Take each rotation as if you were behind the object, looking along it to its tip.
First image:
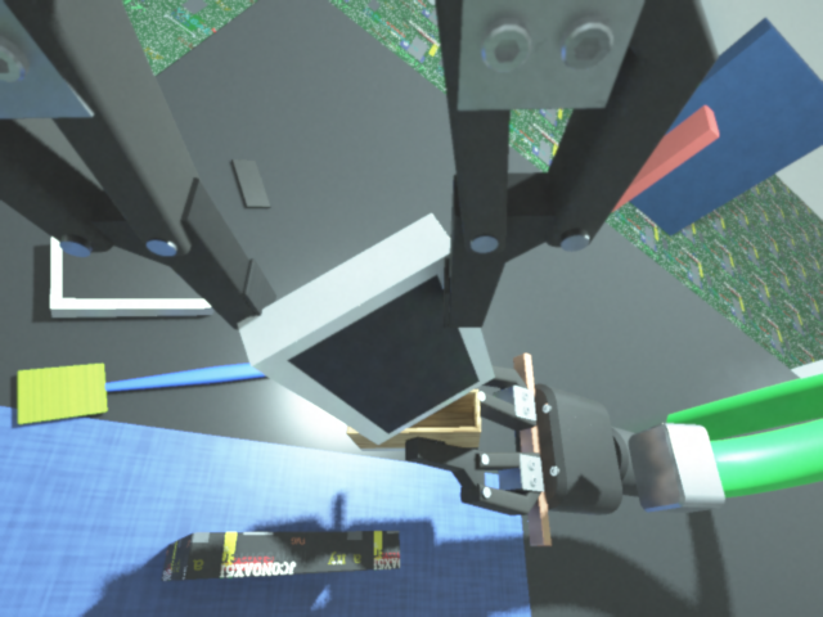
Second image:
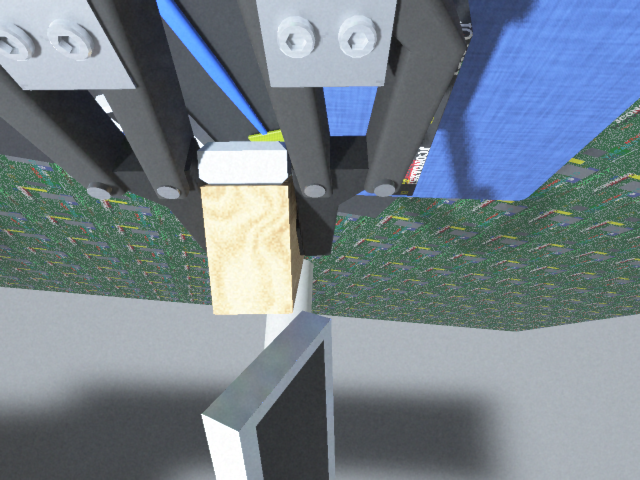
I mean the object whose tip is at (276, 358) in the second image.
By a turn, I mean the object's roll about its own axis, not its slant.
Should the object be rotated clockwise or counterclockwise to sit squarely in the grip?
Clockwise
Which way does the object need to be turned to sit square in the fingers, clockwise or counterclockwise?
Clockwise
